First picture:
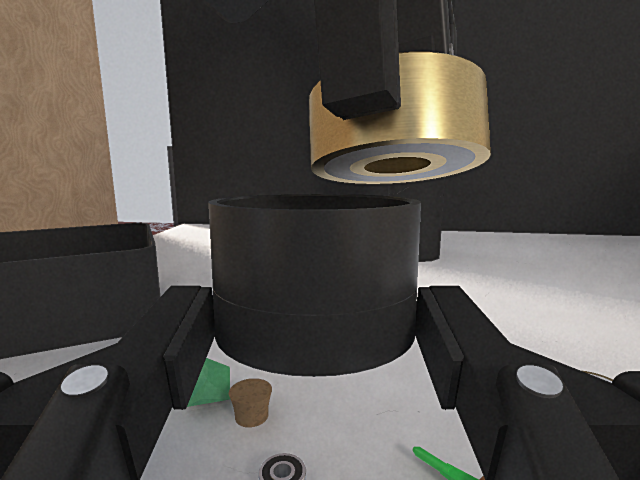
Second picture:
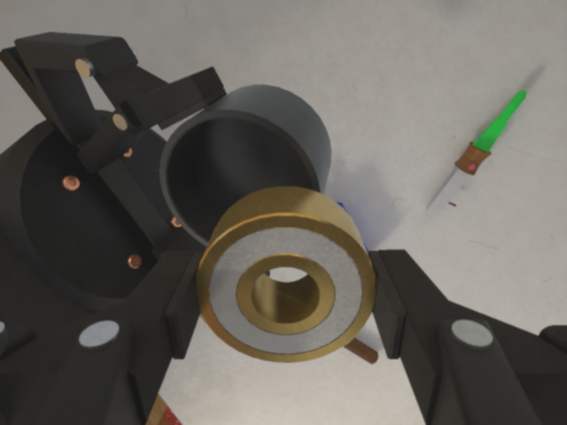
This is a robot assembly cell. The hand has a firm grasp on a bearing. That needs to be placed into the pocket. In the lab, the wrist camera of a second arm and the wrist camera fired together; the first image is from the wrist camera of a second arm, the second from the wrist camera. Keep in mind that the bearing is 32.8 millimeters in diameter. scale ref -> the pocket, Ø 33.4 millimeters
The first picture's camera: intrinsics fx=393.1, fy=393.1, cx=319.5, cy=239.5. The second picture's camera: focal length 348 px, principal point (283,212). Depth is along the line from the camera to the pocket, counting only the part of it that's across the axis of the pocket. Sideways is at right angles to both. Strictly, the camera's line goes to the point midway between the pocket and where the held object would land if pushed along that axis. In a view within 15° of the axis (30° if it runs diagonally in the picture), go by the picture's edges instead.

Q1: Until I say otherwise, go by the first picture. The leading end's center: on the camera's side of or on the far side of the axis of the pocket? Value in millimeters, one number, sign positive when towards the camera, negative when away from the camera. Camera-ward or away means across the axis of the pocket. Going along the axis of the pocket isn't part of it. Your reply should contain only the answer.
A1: -7.2
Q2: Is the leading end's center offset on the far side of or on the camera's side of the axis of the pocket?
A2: far side
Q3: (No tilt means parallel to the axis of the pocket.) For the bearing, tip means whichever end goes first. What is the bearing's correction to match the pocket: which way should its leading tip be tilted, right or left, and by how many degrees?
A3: Left, 3 degrees
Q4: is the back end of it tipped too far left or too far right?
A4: left
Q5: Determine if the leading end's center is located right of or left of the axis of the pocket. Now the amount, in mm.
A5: 14.9 mm right
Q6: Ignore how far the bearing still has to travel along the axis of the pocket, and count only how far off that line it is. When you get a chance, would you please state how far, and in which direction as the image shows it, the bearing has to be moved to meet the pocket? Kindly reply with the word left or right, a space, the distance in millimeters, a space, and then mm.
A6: left 14.9 mm
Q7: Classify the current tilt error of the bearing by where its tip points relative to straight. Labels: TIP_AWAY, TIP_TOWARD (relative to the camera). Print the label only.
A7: TIP_TOWARD
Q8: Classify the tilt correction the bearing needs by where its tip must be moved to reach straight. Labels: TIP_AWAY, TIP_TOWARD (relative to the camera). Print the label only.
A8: TIP_AWAY
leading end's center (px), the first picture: (397,165)
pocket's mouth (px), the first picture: (315,200)
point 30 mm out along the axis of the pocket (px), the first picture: (314,18)
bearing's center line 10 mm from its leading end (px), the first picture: (394,114)
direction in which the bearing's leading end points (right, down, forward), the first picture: [0.03, 1.00, -0.06]
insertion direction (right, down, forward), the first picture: [0.00, 0.98, 0.18]
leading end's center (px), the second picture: (286,257)
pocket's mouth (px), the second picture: (237,193)
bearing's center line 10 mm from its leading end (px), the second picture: (285,285)
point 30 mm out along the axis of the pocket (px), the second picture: (172,287)
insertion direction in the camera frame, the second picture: [0.21, -0.51, 0.83]
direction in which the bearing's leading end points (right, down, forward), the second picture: [0.01, -0.40, 0.92]
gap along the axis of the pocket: 6.1 mm
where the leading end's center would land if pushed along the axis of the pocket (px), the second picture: (291,241)
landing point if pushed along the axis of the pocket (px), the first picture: (395,197)
